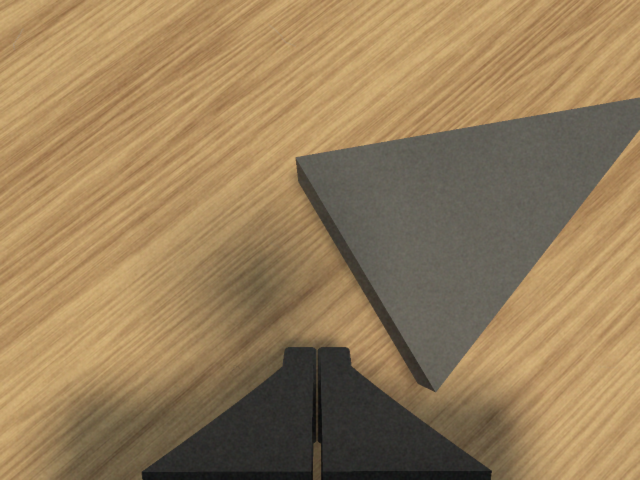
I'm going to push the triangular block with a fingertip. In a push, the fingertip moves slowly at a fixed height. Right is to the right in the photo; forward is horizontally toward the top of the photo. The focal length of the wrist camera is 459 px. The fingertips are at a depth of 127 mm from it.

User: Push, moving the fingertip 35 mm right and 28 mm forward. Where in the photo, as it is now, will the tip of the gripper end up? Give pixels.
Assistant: [439, 274]

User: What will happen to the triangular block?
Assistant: It slides, and turns counterclockwise by about 10° (seen from above).
